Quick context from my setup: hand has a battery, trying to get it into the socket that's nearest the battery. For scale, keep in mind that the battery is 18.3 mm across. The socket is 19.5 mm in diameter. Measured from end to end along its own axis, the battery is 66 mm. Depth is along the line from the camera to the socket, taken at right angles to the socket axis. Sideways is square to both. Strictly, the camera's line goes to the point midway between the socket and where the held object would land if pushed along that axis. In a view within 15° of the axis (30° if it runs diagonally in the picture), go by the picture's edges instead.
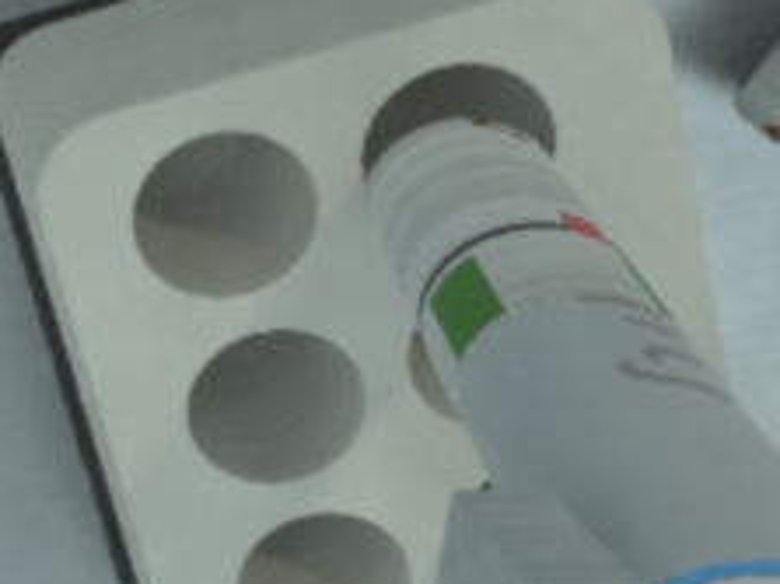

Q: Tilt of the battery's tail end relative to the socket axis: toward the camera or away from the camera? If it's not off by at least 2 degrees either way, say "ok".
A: toward
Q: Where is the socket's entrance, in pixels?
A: (457,151)
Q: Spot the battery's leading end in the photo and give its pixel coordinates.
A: (458,196)
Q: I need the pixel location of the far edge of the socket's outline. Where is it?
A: (524,206)
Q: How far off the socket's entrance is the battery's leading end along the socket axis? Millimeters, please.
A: 1.6 mm
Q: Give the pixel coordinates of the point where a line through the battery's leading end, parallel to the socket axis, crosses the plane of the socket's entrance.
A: (451,190)
